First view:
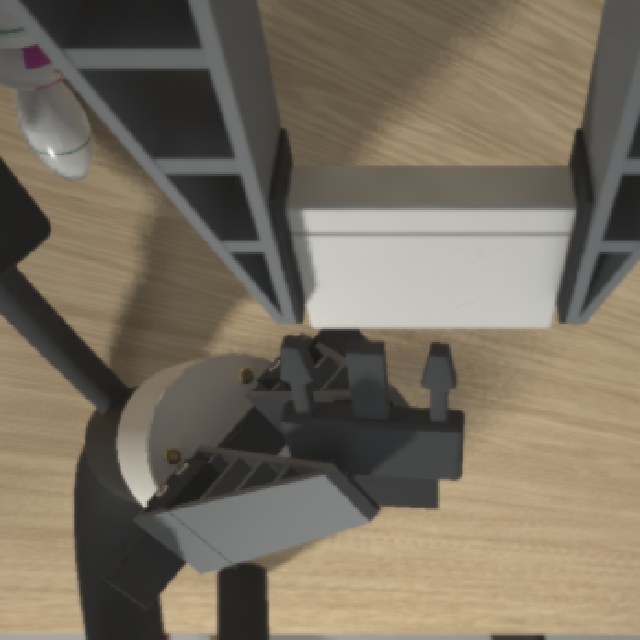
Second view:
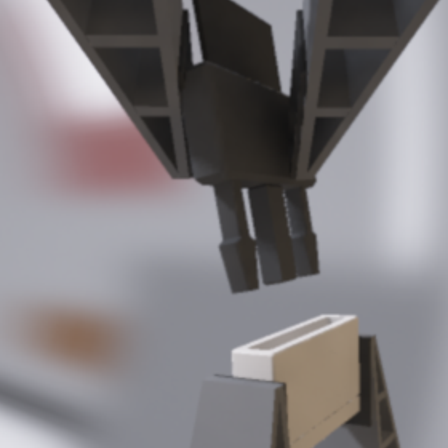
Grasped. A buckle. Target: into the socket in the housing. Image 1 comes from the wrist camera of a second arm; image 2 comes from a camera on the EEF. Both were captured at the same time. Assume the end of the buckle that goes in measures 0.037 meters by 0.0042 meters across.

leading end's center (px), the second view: (280,282)
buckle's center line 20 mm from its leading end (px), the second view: (263,180)
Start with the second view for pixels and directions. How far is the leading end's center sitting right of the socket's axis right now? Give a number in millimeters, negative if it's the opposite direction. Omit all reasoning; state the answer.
-4.0
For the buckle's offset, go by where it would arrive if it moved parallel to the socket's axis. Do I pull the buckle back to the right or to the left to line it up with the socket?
right
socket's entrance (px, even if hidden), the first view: (431,308)
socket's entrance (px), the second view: (301,331)
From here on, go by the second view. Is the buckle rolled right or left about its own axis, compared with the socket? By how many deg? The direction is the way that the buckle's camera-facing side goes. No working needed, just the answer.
5° right
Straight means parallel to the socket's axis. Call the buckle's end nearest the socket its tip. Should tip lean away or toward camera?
away
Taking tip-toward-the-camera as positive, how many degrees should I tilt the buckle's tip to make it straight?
-4 degrees
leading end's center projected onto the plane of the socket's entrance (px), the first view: (359,298)
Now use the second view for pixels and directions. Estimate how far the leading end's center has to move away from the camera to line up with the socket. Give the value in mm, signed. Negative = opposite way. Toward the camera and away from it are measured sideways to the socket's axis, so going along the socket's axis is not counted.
12.7
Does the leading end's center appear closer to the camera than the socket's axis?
yes
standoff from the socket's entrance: 12.4 mm
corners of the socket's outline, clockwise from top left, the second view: (244,348), (326,316), (347,317), (269,350)
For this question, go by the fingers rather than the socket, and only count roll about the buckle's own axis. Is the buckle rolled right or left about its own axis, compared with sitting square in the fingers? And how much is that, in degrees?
29° left
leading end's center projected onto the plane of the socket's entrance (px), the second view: (283,344)
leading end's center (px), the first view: (365,345)
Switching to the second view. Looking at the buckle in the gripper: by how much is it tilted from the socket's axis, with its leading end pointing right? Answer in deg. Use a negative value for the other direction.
7
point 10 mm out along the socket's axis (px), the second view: (300,286)
